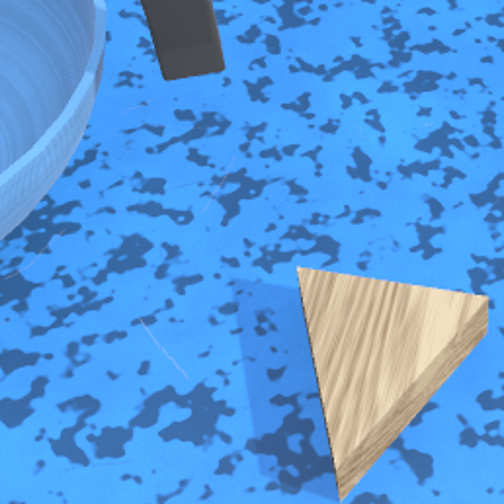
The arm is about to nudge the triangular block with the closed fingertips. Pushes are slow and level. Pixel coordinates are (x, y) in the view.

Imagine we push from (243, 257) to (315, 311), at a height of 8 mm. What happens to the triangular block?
It slides, and turns clockwise by about 20° (seen from above).
